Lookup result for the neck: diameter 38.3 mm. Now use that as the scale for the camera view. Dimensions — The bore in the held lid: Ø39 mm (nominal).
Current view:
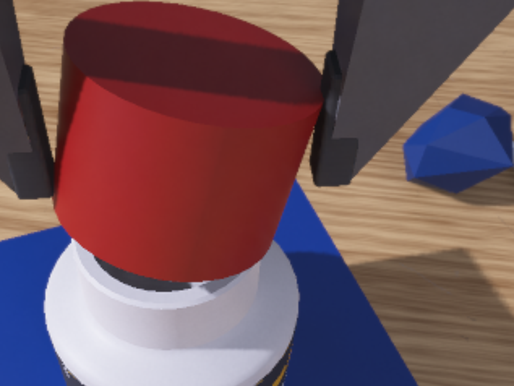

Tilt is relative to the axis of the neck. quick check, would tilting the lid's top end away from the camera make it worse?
yes
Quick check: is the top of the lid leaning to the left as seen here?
No.
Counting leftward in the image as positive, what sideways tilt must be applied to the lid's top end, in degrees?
13°
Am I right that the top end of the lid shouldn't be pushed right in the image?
Yes
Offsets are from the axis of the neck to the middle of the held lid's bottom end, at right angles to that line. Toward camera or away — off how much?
2 mm toward the camera.
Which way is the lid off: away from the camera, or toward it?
toward
